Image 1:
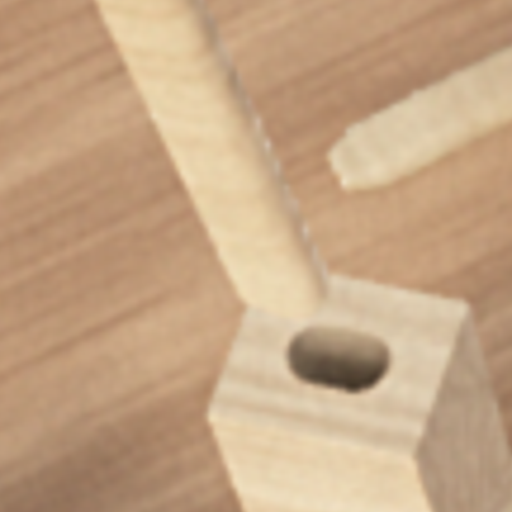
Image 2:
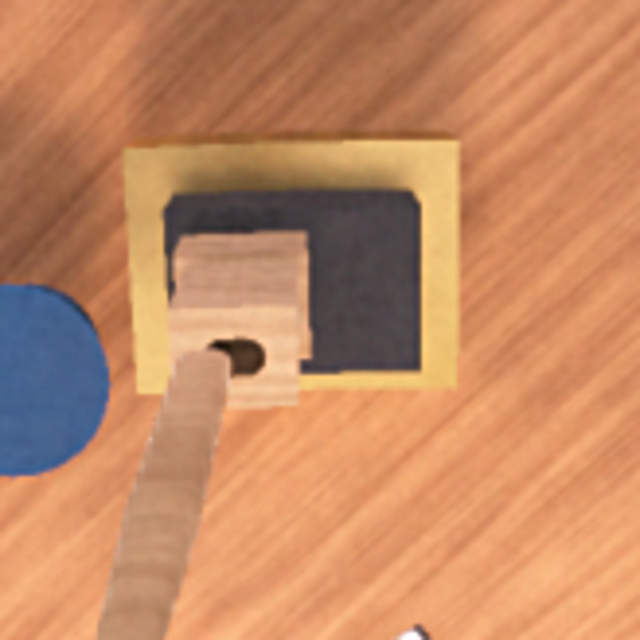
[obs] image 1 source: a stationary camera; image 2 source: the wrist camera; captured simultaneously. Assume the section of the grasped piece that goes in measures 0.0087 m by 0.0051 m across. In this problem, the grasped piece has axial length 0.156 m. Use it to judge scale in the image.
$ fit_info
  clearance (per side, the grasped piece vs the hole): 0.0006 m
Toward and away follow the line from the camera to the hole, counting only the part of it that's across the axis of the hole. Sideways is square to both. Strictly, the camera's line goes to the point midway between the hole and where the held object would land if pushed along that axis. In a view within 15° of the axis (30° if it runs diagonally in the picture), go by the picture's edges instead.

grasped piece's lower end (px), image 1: (292, 302)
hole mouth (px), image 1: (338, 358)
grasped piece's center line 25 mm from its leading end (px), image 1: (234, 178)
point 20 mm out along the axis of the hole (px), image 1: (303, 253)
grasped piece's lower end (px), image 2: (205, 359)
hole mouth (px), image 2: (234, 358)
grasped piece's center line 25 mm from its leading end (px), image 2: (189, 416)
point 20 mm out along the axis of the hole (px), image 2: (228, 394)
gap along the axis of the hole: 6.2 mm
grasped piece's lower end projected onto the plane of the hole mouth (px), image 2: (208, 349)
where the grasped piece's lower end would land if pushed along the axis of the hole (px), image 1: (303, 334)

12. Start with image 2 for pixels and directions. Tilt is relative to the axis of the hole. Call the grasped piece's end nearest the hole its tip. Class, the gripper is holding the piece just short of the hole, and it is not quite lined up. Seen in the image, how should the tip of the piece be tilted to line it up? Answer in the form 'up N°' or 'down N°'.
down 3°

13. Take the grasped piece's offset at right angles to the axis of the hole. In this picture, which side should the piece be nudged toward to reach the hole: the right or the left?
It should be nudged toward the right.

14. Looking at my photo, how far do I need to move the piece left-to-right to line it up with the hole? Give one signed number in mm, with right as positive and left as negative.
+4.0 mm

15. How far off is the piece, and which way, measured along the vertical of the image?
1.4 mm toward the top

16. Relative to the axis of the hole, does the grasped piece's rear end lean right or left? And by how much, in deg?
1° left

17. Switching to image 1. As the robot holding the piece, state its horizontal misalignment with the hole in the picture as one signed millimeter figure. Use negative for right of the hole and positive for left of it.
+2.3 mm

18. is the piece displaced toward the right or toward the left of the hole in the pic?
toward the left
